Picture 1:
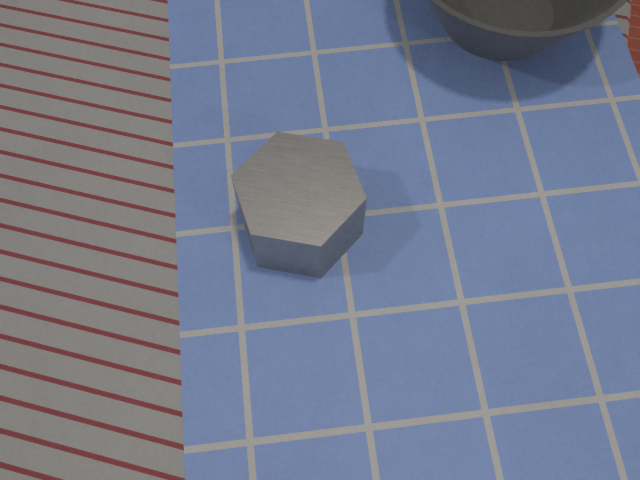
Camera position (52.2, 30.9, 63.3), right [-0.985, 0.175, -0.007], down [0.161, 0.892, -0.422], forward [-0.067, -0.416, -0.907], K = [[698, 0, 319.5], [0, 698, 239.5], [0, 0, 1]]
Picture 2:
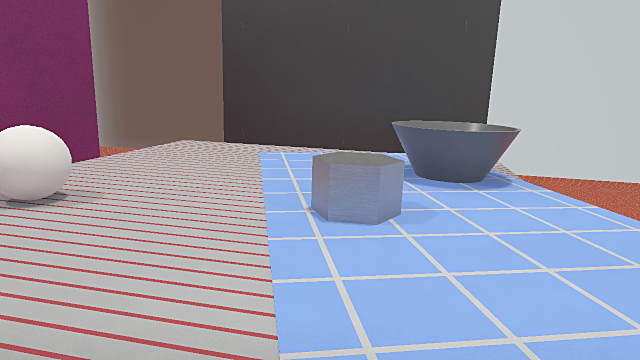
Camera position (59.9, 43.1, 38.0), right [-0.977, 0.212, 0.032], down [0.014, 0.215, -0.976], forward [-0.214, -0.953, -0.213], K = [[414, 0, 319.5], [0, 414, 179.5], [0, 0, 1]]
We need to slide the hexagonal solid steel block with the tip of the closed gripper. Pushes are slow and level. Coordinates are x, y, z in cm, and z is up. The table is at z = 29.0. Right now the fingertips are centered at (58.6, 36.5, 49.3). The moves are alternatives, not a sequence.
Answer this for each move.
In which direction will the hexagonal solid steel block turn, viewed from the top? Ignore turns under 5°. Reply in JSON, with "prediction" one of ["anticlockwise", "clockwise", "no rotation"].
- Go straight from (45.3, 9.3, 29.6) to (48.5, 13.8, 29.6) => {"prediction": "clockwise"}
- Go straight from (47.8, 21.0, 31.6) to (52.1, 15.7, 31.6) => {"prediction": "clockwise"}
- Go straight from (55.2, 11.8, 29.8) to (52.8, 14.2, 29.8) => {"prediction": "anticlockwise"}
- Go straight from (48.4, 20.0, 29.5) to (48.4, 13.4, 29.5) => {"prediction": "anticlockwise"}
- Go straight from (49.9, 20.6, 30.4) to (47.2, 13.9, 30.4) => {"prediction": "anticlockwise"}
